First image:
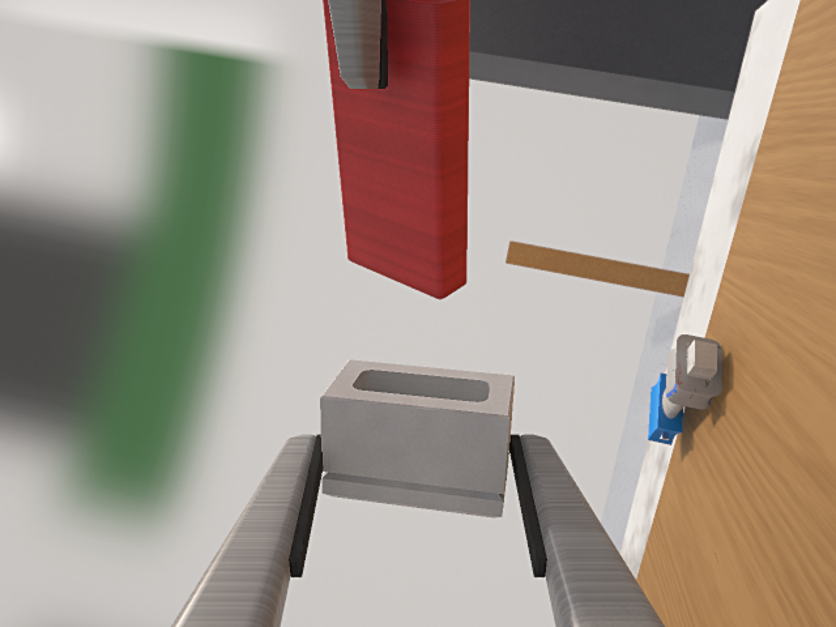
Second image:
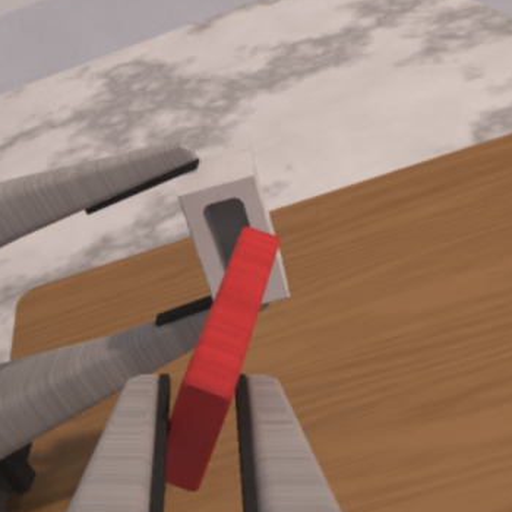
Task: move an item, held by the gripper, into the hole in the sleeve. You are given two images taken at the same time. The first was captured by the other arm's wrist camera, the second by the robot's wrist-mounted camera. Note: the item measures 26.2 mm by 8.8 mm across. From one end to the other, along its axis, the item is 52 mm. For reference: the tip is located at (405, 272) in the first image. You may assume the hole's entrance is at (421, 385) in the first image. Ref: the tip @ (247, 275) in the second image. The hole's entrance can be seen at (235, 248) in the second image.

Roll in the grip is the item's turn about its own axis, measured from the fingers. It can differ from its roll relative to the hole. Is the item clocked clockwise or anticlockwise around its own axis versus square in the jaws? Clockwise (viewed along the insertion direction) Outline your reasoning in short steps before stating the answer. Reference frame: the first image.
Across its tip, its midline runs from (362, 254) to (453, 292)
Square in the fingers, that would run from (352, 260) to (461, 285)
So it's rolled about 14° clockwise
=> clockwise

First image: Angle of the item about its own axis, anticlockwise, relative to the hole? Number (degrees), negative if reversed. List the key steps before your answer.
Across its tip, its midline runs from (362, 254) to (453, 292)
Matched to the hole, that would run from (346, 268) to (466, 276)
So it's rolled about 31° clockwise
=> -31

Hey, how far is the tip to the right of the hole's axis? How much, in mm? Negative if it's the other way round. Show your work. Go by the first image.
Tip at (405, 272), hole at (421, 385)
Gap along the axis ≈ 23.2 mm
Pushed straight in, it lands at (403, 377)
Its miss has a component of 18.8 px to the left
Scale that way ≈ 4.75 px/mm
Offset = 18.8 / 4.75 = 4.0 mm
=> -4.0

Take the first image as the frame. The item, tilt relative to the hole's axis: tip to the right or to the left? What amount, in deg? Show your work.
Tip at (405, 272)
50 mm back along its center line: (393, 4)
If it were straight, that would be at (410, 2)
The difference has a component of 15.3 px to the left
At about 5.87 px/mm, that's 15.3 / 5.87 = 2.6 mm
Its tail end leans asin(2.6 / 50) = 3° that way, so its tip points to the right
=> right, 3°

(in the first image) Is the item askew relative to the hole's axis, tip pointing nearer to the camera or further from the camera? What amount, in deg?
further, 15°

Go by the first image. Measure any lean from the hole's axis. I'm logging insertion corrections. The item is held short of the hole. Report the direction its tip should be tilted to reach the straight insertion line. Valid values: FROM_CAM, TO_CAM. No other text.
TO_CAM

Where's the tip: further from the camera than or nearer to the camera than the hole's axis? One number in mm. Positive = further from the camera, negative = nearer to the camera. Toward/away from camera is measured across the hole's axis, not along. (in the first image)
3.6
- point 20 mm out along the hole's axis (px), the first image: (424, 293)
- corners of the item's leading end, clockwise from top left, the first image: (349, 261), (374, 247), (465, 284), (440, 300)
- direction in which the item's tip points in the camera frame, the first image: [0.03, 0.84, 0.55]
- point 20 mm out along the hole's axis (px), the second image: (239, 287)
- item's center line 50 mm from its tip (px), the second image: (192, 431)
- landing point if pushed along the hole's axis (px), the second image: (241, 230)

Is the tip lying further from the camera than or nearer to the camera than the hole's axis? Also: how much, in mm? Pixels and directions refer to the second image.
nearer, 4.9 mm

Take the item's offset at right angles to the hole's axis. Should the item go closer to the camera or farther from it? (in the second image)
Farther
